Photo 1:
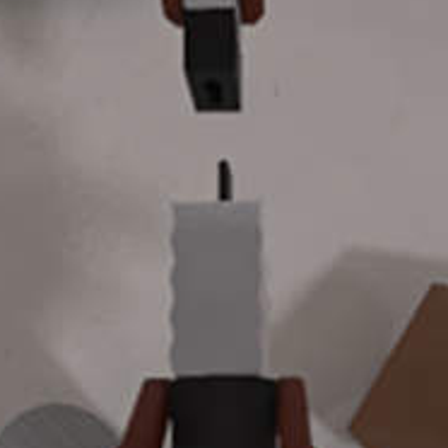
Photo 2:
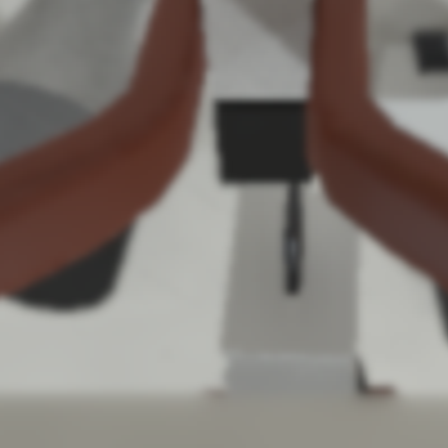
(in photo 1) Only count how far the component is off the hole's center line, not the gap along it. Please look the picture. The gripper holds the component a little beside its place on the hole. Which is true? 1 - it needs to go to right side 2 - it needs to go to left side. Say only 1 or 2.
2
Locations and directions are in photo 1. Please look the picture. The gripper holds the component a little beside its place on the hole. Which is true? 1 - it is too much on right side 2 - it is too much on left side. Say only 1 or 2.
1
